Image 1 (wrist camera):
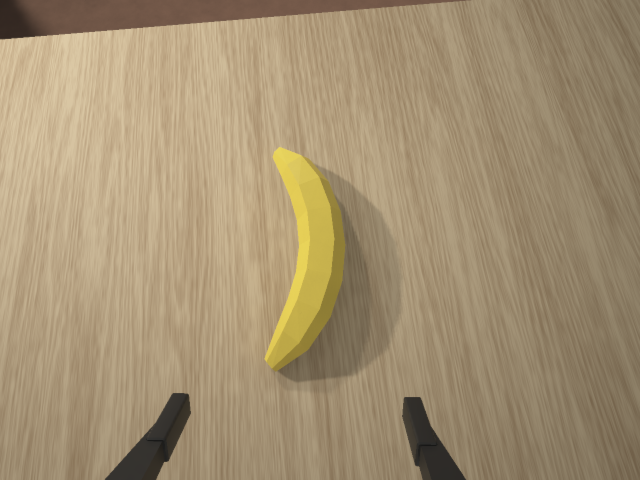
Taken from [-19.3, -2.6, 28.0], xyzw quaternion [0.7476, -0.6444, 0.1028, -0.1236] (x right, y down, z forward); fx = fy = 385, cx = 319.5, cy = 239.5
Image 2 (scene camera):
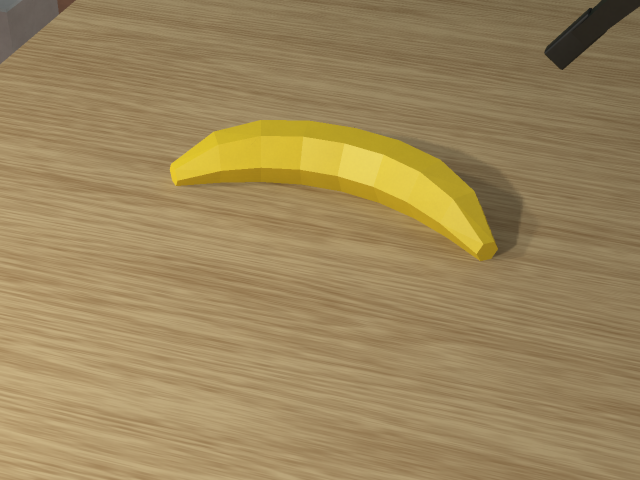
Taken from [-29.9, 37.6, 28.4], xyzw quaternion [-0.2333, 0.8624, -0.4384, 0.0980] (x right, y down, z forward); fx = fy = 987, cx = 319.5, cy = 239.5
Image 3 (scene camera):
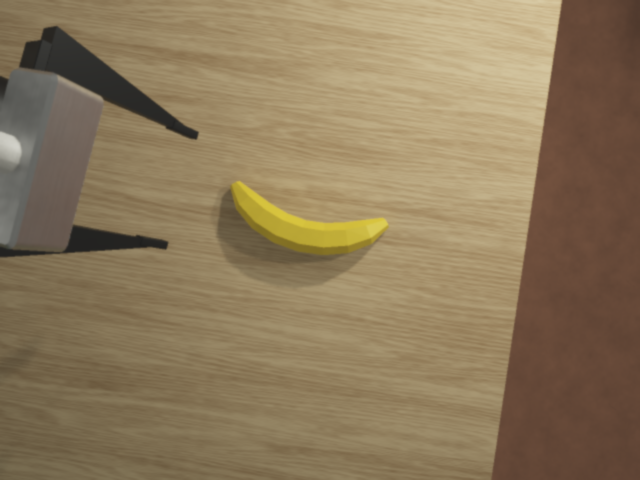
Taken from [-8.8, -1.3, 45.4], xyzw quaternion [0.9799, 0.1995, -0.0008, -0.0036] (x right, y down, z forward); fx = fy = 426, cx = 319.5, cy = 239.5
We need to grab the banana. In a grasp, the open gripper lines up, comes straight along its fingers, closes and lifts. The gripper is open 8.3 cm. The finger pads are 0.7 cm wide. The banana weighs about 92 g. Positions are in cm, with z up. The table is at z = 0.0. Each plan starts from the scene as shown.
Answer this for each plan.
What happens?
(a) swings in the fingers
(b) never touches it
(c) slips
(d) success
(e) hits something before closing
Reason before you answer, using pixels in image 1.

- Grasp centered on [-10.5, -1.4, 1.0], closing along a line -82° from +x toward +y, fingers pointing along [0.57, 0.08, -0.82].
Open fingertips: [267, 241] and [379, 242]
Their height above the table: 1.0 cm
Way in: clear.
The fingers overlap it by 2.6 cm from their tips.
Width at the pads: 3.3 cm
Once gripped, the pads press on it head-on.
Weight: about 92 g
Center of mass: [310, 245]
The pads can hold that.
Answer: d

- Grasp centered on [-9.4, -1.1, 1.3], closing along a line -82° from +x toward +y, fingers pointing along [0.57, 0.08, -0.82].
Open fingertips: [265, 225] and [377, 226]
Their height above the table: 1.3 cm
Way in: clear.
The fingers overlap it by 2.2 cm from their tips.
Width at the pads: 3.3 cm
Once gripped, the pads press on it about 10° from head-on.
Weight: about 92 g
Center of mass: [310, 245]
The pads can hold that.
Answer: d

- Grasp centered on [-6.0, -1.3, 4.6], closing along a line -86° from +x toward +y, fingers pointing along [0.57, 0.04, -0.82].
Open fingertips: [271, 160] and [392, 168]
Their height above the table: 4.6 cm
Way in: clear.
Between the pads: nothing. They close 2.3 cm short of it.
Answer: b
